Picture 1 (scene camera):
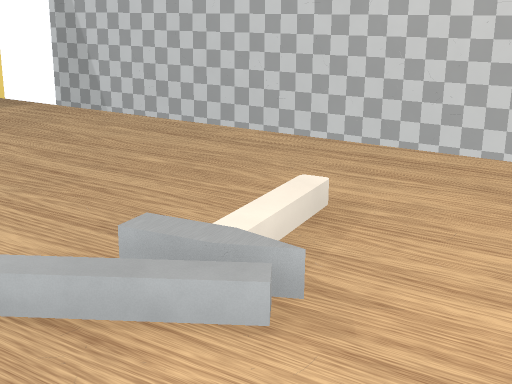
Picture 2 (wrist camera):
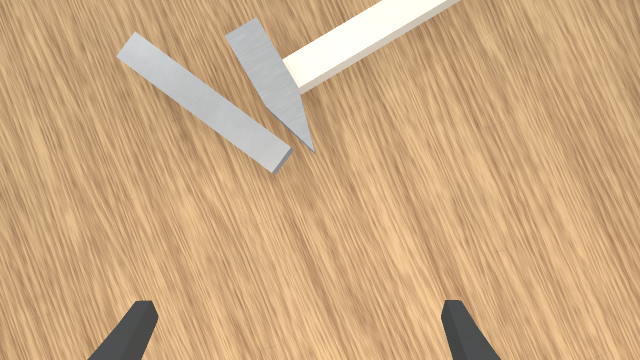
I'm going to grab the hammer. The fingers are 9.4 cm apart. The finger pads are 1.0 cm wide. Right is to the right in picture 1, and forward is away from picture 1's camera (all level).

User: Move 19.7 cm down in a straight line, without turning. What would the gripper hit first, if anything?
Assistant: The table
